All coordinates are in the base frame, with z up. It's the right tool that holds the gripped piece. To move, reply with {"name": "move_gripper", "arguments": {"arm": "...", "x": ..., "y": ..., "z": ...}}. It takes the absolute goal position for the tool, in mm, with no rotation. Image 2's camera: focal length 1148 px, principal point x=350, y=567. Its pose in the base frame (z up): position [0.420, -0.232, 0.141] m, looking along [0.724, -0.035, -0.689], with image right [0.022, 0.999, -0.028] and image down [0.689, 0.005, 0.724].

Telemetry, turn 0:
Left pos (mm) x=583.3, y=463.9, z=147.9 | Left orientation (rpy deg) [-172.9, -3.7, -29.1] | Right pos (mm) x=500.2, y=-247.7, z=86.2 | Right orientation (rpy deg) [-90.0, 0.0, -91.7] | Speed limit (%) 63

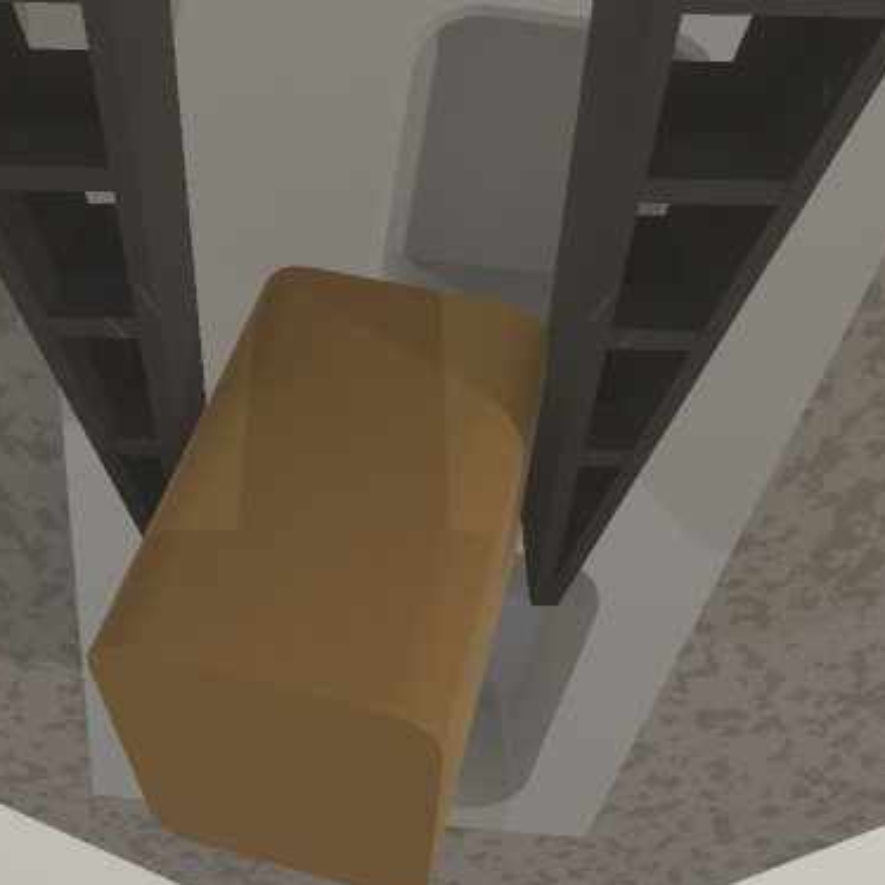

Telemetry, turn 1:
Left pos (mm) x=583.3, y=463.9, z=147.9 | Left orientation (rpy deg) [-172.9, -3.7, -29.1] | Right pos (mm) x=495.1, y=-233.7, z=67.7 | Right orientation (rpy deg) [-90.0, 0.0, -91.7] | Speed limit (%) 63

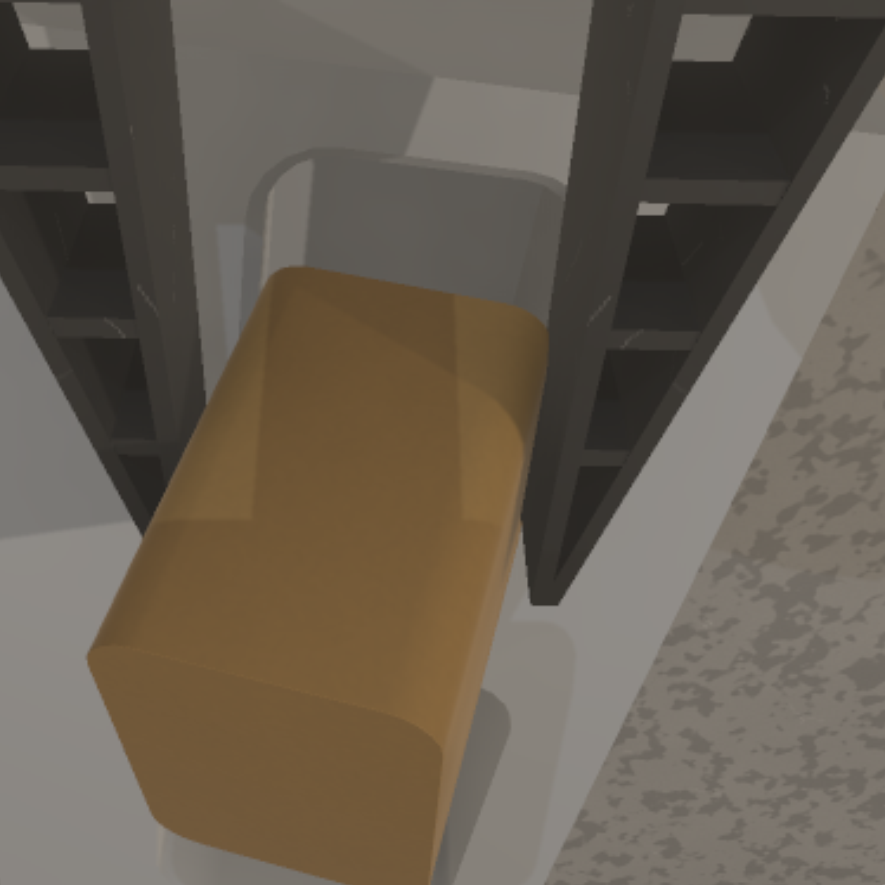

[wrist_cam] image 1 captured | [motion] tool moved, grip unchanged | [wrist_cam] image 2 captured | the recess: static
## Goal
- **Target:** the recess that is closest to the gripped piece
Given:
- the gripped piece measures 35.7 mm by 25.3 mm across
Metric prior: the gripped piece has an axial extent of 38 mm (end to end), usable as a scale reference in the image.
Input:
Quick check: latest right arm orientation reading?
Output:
[-90.0, 0.0, -91.7]
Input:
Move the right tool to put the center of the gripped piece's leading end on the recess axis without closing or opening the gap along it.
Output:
{"name": "move_gripper", "arguments": {"arm": "right", "x": 496.0, "y": -233.9, "z": 67.7}}
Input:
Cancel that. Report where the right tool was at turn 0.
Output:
x=500.2, y=-247.7, z=86.2
